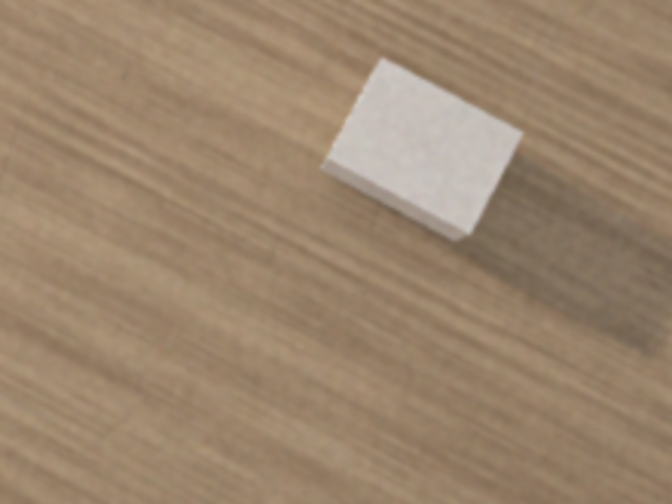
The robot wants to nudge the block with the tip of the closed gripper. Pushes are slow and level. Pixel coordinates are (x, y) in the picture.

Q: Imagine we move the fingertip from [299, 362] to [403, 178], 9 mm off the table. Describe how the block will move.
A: It slides along with almost no turn.
